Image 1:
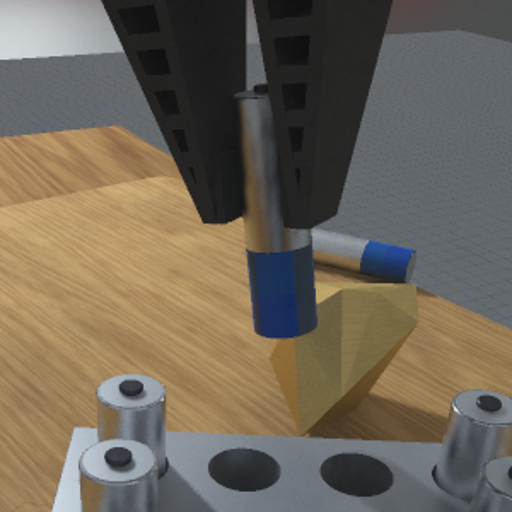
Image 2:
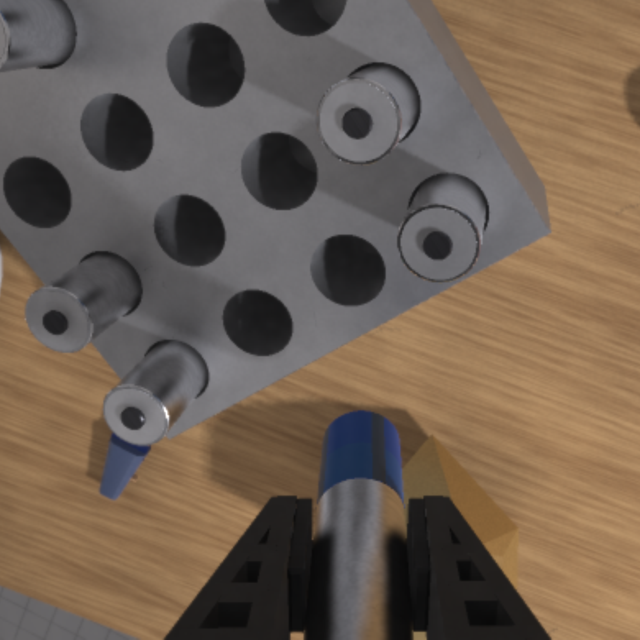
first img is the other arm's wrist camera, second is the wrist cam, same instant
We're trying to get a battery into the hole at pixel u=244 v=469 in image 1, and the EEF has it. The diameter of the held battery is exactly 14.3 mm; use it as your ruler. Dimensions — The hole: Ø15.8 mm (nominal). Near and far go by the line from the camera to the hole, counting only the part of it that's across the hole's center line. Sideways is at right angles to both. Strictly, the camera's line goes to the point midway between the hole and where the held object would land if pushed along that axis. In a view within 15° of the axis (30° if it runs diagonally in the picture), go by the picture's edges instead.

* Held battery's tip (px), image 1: (285, 328)
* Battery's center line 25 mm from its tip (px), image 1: (276, 217)
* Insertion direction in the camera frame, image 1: [-0.04, 0.82, 0.57]
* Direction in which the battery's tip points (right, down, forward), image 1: [0.12, 0.88, 0.46]
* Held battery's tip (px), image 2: (361, 442)
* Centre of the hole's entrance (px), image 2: (347, 270)
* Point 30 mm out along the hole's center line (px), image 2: (307, 337)
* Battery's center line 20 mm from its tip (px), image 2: (360, 517)
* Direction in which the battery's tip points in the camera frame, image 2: [-0.03, -0.34, 0.94]
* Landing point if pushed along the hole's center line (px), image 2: (382, 382)
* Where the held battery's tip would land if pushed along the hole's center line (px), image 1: (277, 408)
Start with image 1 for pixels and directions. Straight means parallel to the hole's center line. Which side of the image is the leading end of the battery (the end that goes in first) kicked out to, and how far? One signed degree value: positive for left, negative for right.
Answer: -10°
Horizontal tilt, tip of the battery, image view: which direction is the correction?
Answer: Left
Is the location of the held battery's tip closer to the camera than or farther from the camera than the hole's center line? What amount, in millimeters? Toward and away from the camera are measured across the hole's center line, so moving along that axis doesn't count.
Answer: 25.6 mm farther
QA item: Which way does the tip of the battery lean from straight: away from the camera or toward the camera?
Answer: The tip leans 6° toward the camera.
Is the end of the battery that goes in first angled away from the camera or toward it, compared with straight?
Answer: toward
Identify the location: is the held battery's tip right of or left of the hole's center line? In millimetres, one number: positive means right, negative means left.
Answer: 6.3
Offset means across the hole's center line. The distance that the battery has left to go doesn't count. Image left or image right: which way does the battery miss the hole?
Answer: Image right
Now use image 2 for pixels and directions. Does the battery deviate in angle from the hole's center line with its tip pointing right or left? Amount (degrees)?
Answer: 11° left
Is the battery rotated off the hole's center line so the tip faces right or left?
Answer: Left
